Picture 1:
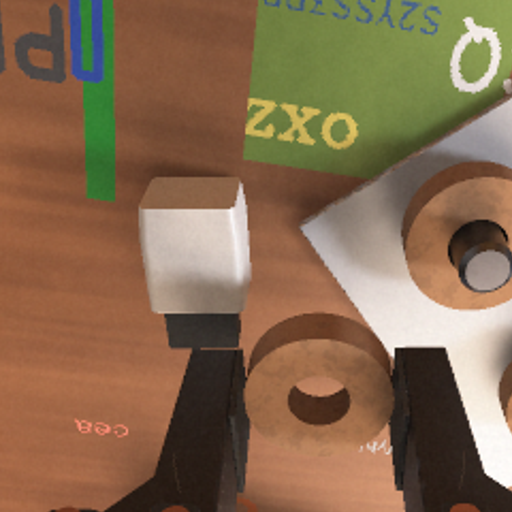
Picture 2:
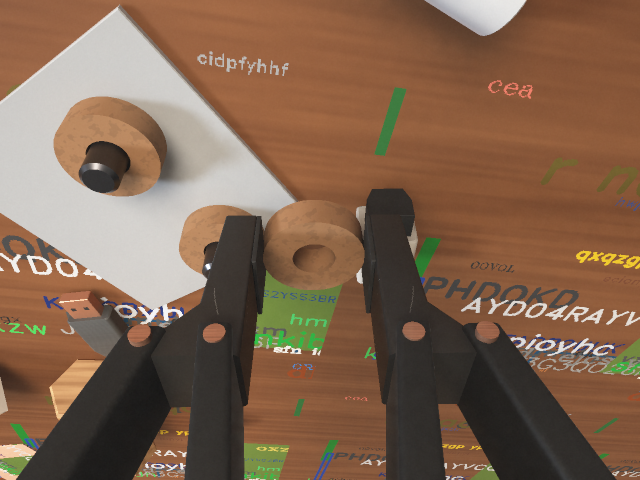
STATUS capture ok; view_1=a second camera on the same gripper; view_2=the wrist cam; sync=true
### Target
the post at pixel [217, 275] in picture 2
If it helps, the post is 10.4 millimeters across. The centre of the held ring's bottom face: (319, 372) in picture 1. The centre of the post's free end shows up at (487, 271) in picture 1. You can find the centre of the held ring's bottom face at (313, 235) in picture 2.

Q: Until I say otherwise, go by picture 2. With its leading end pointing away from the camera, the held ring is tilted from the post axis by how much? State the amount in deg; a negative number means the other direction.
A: 1.0

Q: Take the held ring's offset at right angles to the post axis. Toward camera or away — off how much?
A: 24.9 mm toward the camera.

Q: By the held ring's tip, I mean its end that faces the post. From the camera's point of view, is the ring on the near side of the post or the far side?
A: The near side.

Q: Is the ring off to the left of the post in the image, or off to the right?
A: It's off to the right.

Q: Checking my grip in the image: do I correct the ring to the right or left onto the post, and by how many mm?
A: Left, 27.7 mm
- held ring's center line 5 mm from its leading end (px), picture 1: (319, 388)
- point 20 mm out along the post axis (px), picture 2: (209, 328)
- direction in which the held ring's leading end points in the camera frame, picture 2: [-0.04, -0.72, 0.69]
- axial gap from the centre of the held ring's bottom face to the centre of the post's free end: 2.3 mm
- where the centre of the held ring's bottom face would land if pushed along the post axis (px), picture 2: (313, 229)
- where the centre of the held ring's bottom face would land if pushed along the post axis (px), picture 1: (319, 366)

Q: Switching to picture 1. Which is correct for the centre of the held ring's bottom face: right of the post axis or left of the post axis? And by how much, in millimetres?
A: left, 34.5 mm

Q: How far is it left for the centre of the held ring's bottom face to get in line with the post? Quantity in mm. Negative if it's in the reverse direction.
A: -34.5
